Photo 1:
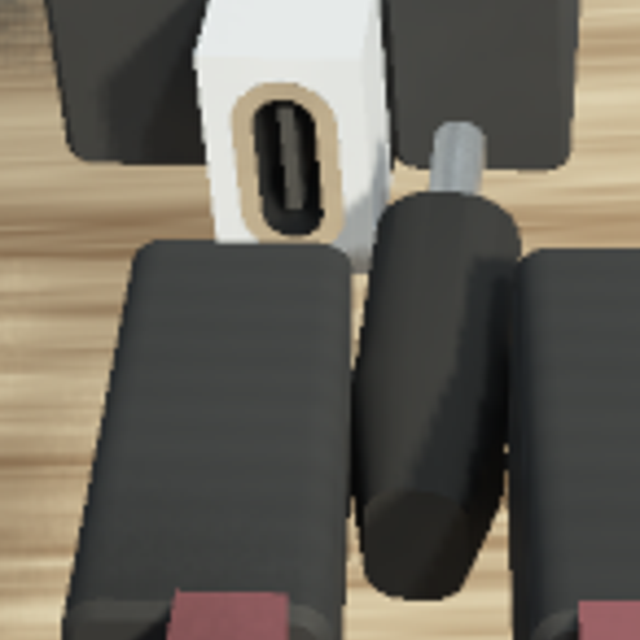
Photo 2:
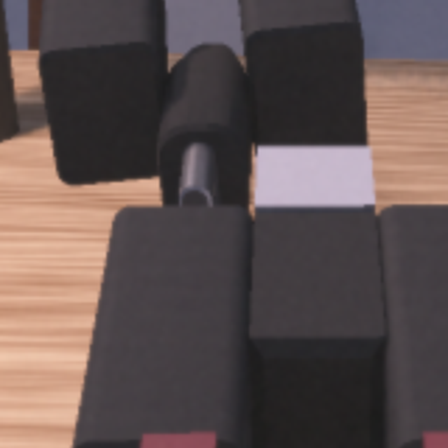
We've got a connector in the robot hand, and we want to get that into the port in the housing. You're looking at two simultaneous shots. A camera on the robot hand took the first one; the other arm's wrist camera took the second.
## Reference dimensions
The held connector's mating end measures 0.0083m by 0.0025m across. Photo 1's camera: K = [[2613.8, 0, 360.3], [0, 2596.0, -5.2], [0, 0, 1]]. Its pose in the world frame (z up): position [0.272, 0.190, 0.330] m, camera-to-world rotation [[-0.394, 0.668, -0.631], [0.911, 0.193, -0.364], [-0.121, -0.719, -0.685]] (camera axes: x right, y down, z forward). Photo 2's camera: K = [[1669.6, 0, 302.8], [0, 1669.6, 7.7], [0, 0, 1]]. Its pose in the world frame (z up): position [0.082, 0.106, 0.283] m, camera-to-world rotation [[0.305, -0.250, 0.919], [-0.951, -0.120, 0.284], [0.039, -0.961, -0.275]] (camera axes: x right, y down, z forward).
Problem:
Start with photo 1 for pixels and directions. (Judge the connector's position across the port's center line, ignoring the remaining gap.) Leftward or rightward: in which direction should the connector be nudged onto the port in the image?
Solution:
Leftward
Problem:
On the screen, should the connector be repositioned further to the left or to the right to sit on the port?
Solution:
It should be repositioned further to the left.
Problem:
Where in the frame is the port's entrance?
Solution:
(288, 168)
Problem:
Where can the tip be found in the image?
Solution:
(458, 182)
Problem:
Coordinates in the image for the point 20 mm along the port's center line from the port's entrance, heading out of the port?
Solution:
(231, 440)
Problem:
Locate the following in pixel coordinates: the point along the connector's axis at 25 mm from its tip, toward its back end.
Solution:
(415, 538)
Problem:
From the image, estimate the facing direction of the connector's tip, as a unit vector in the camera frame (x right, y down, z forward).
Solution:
[0.11, -0.56, 0.82]
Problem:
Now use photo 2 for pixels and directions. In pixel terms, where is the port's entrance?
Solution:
(314, 228)
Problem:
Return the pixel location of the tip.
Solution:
(198, 233)
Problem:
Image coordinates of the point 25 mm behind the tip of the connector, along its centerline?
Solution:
(213, 79)
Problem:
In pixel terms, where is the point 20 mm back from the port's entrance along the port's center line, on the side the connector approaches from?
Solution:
(311, 101)
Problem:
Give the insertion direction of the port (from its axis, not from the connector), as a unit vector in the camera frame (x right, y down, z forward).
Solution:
[0.00, 0.43, -0.90]
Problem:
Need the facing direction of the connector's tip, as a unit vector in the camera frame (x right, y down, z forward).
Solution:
[0.00, 0.43, -0.90]
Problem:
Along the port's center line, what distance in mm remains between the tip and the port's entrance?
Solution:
0.1 mm
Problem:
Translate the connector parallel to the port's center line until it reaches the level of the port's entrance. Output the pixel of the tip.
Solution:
(198, 235)
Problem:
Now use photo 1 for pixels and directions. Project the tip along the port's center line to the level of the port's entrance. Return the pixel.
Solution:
(459, 180)
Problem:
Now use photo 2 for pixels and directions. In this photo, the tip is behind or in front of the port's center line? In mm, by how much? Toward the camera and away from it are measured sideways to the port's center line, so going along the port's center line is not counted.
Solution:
behind, 1.0 mm
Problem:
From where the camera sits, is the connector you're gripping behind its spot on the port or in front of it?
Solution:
Behind
